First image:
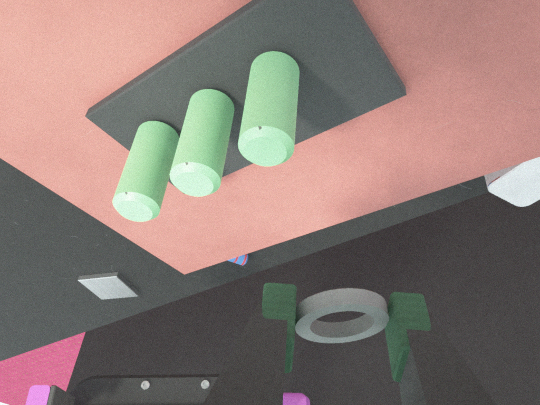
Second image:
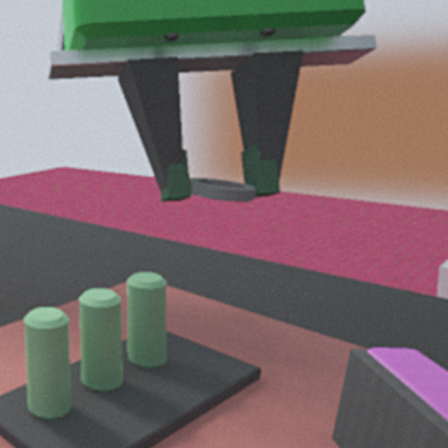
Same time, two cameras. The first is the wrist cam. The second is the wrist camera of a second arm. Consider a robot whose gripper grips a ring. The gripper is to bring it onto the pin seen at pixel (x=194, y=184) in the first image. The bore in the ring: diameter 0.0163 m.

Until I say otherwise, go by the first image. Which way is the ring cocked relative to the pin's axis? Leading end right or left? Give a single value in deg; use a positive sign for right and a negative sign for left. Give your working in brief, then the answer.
Leading end at (339, 309)
10 mm back along its center line: (345, 346)
If it were straight, that would be at (339, 346)
The difference has a component of 5.2 px right
At about 4.04 px/mm, that's 5.2 / 4.04 = 1.3 mm
Its rear end leans asin(1.3 / 10) = 7° that way, so its leading end points left
Final answer: -7
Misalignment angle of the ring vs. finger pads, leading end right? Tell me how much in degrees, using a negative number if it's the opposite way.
-7
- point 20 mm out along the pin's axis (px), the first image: (181, 238)
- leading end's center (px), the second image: (219, 195)
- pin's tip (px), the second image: (100, 294)
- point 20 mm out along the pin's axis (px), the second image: (98, 244)
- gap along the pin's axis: 37.1 mm
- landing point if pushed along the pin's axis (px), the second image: (217, 290)
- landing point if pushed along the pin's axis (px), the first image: (338, 197)
